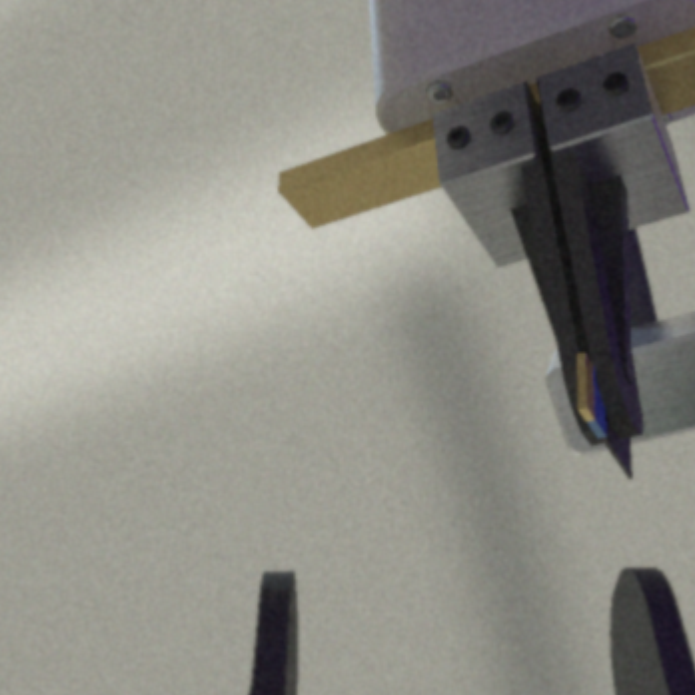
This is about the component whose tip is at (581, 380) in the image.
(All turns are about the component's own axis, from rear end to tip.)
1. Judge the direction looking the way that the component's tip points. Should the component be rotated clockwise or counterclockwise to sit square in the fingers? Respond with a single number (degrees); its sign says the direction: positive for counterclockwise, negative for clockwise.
-7
